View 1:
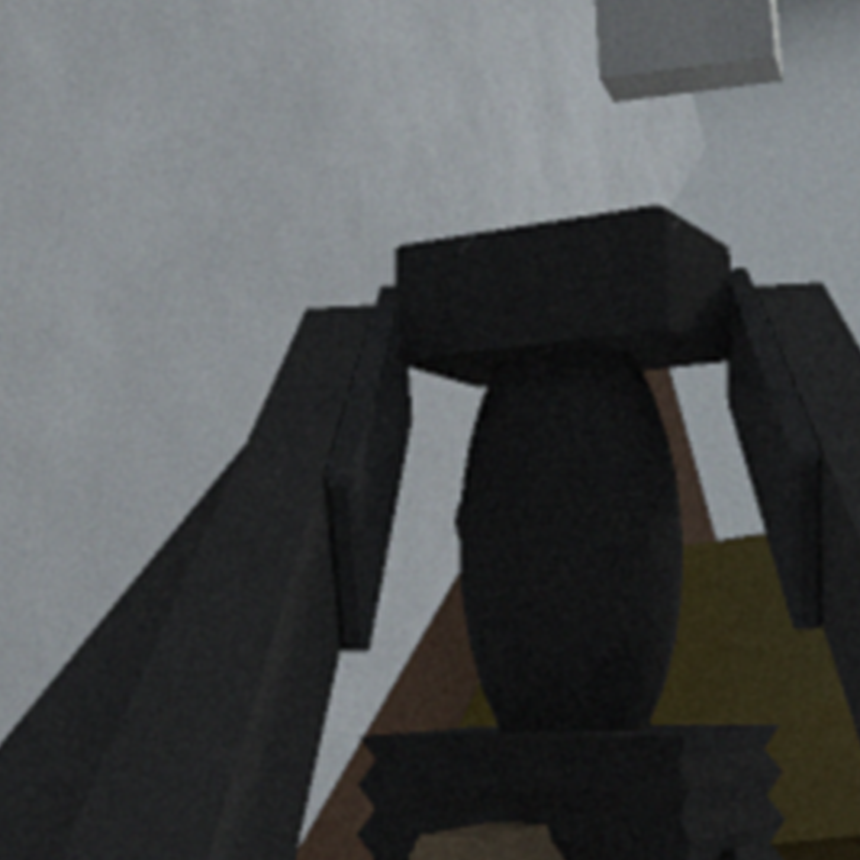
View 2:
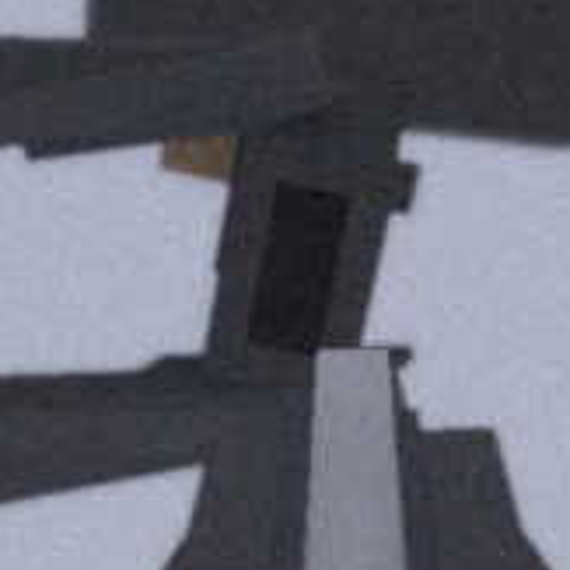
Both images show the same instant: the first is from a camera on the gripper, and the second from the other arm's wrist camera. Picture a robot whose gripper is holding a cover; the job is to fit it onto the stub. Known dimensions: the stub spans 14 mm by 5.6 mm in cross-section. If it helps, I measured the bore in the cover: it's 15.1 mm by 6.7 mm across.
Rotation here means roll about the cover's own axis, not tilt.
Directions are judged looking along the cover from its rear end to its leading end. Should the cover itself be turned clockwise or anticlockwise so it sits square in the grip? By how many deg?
clockwise, 26 degrees
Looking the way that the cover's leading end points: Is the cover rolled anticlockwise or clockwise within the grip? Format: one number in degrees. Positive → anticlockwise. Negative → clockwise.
26
